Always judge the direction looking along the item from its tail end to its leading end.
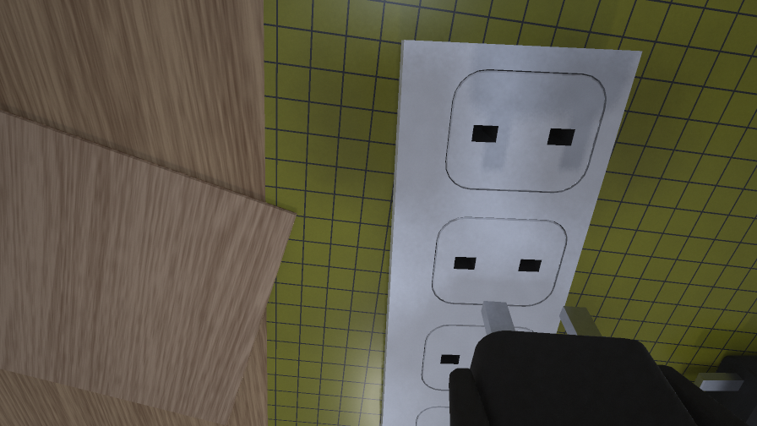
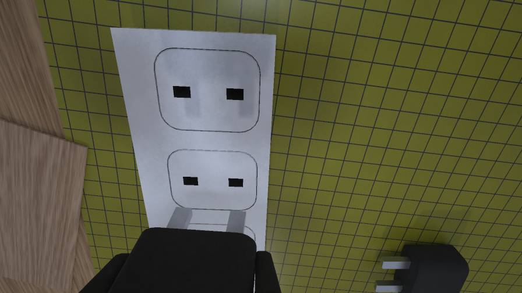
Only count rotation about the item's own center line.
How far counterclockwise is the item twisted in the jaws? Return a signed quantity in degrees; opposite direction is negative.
-2
